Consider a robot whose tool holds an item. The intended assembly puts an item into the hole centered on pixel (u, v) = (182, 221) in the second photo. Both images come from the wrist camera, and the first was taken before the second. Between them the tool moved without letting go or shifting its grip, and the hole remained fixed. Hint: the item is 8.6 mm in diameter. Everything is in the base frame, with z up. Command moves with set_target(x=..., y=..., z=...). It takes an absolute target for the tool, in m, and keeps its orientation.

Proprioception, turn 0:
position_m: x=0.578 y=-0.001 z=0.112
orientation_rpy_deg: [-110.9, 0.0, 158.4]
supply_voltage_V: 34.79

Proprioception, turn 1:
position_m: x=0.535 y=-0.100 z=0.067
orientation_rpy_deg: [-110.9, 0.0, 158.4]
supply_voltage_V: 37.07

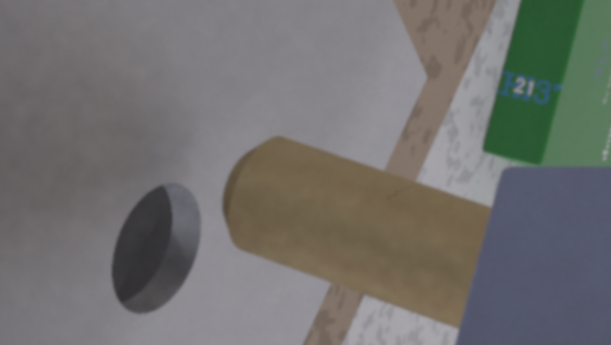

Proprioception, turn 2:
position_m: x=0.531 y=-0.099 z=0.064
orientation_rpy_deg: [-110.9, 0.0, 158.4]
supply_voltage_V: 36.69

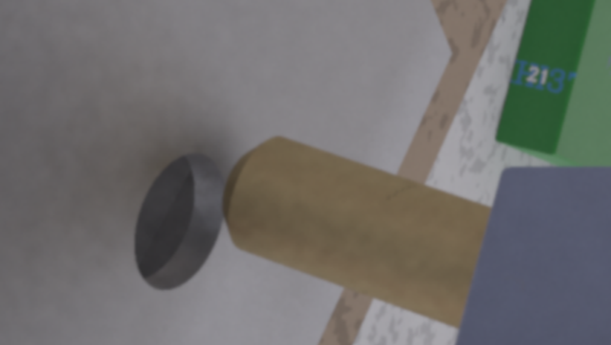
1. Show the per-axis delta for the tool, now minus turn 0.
x=-0.047 y=-0.098 z=-0.048
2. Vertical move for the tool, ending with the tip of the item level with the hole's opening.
set_target(x=0.531, y=-0.099, z=0.063)
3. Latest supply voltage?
36.69 V
